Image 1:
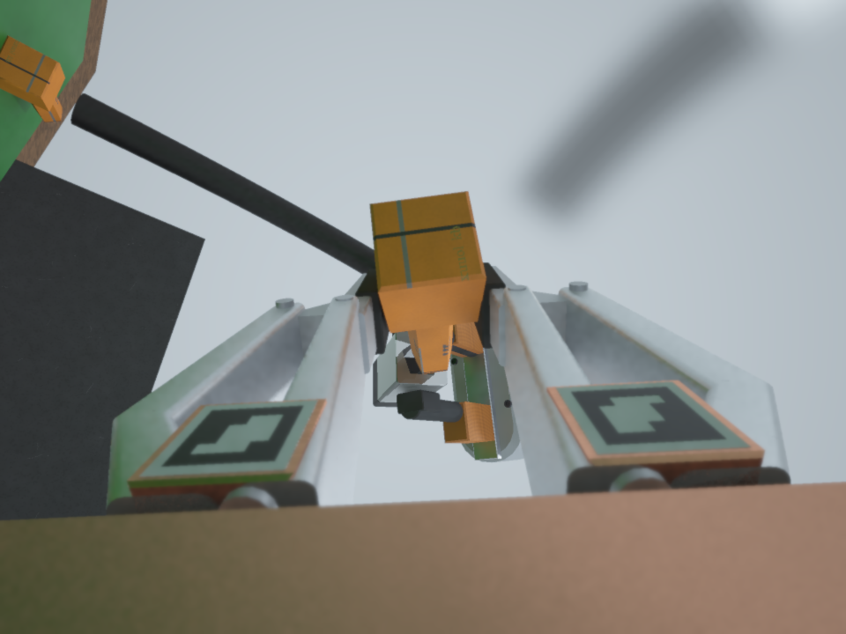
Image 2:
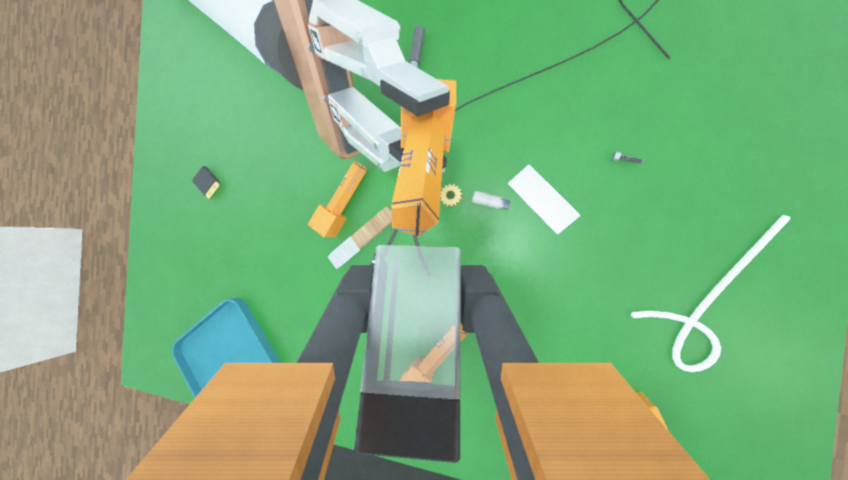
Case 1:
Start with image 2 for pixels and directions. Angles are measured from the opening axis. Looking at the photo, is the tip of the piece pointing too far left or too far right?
It's pointing too far left.
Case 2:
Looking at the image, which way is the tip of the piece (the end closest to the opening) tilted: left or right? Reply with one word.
left
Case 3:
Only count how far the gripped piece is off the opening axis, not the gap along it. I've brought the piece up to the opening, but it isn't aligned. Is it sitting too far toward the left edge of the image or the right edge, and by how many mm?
The left edge, 3.7 mm
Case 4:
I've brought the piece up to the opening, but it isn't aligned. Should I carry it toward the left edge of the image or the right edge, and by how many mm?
The right edge, 3.7 mm
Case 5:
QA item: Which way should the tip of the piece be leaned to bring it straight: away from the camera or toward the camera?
The tip should be leaned 20° away from the camera.
